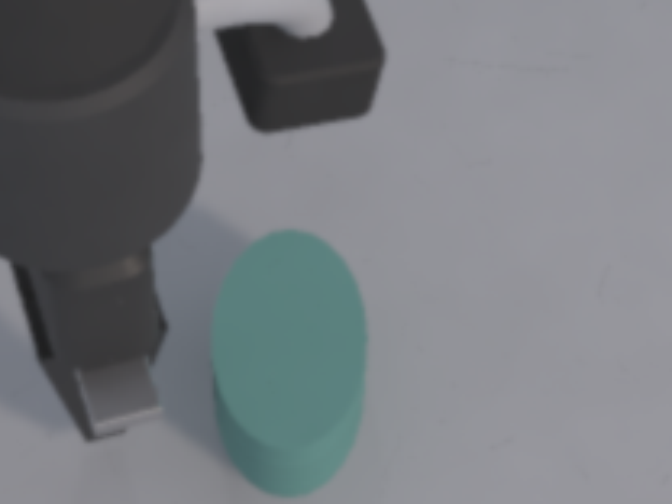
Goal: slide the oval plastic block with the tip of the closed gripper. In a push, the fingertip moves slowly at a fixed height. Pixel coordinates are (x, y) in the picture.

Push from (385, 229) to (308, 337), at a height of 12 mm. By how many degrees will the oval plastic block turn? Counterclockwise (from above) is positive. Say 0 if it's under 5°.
0
